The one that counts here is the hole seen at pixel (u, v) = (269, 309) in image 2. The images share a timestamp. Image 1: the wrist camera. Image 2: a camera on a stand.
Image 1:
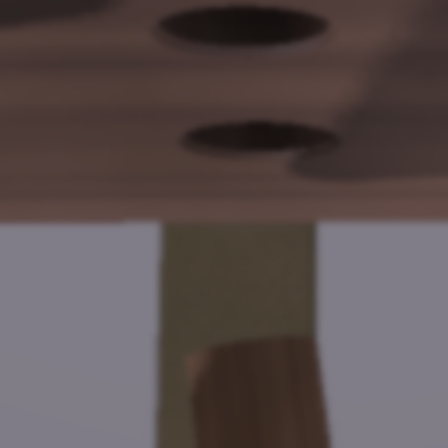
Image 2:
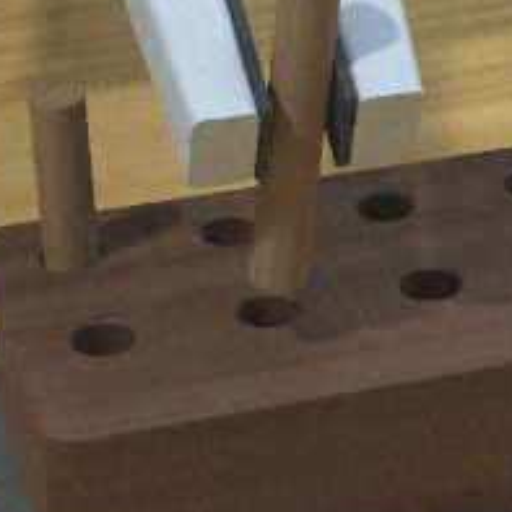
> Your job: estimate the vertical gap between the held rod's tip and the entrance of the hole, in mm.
8.9 mm
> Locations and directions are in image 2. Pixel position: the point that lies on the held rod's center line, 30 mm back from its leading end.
(304, 41)
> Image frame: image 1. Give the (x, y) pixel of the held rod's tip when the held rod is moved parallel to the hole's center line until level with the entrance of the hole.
(253, 175)
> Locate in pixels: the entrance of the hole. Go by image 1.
(259, 141)
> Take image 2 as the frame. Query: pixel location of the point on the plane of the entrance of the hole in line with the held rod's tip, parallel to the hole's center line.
(280, 342)
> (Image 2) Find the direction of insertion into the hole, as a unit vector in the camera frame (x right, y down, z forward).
[-0.01, 0.84, 0.55]
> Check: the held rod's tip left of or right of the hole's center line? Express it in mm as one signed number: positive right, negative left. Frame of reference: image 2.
1.1
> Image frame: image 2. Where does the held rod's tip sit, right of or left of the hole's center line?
Right
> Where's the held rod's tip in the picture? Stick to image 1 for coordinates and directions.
(251, 349)
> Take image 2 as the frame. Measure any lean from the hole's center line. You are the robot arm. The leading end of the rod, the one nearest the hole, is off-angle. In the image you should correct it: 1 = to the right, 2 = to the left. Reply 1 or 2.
1
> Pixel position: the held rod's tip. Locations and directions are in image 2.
(276, 276)
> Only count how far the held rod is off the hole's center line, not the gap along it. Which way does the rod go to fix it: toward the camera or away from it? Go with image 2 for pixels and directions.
Away from the camera, 7.4 mm.
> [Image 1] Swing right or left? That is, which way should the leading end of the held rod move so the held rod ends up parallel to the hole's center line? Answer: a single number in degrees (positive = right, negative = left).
8
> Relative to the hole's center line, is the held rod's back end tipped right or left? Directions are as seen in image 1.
Right
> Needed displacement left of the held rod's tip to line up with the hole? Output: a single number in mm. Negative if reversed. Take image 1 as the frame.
-0.3
